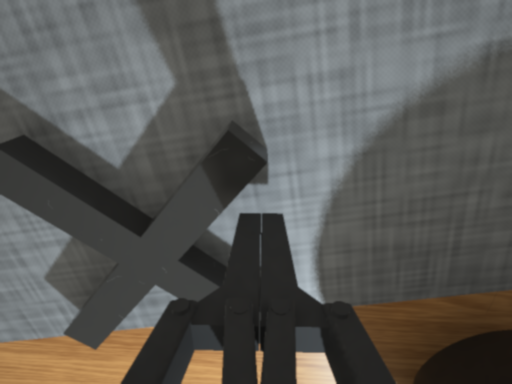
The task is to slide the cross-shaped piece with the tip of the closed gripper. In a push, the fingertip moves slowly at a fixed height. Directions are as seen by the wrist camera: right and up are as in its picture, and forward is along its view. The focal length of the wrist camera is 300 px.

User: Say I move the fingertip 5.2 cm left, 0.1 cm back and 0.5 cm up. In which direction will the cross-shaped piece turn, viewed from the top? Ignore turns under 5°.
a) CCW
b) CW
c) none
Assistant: a

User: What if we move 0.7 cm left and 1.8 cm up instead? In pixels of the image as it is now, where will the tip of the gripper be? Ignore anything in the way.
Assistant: (243, 180)
